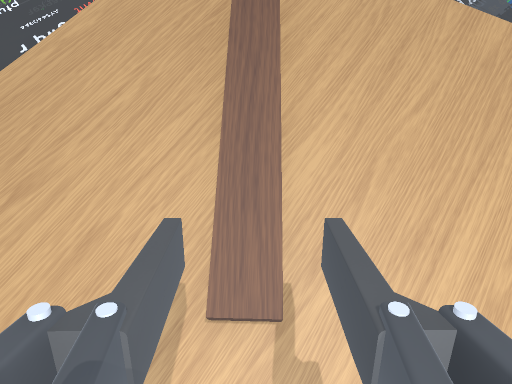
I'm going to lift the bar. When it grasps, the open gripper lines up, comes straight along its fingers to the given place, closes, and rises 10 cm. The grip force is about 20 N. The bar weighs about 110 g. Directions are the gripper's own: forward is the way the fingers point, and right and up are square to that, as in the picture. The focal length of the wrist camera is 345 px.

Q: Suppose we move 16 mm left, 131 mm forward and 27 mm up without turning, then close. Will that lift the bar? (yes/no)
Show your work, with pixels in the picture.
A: Open fingertips: (193, 124) and (269, 124)
Their height above the table: 13 mm
Way in: a finger hits the bar at (270, 142).
Answer: no

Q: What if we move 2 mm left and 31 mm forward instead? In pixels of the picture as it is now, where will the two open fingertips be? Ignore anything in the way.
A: (192, 212) and (306, 212)

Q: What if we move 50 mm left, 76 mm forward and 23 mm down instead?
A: (128, 218) and (216, 218)
